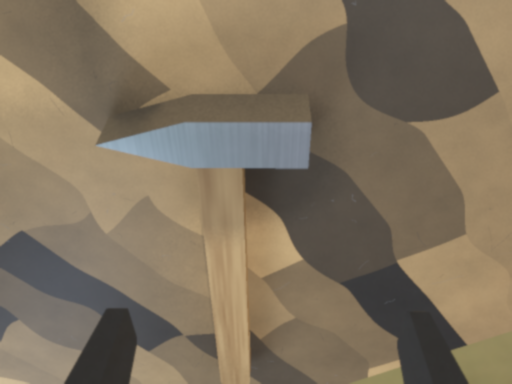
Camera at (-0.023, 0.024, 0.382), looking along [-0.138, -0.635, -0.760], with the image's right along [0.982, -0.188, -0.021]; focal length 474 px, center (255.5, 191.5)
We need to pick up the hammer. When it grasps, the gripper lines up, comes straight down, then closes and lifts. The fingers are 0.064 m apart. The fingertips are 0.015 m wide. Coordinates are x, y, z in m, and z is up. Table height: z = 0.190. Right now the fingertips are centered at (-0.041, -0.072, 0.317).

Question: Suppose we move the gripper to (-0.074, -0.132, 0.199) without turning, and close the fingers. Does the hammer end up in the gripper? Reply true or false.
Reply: true

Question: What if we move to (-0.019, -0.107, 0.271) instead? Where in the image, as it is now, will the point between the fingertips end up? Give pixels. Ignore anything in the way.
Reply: (344, 264)
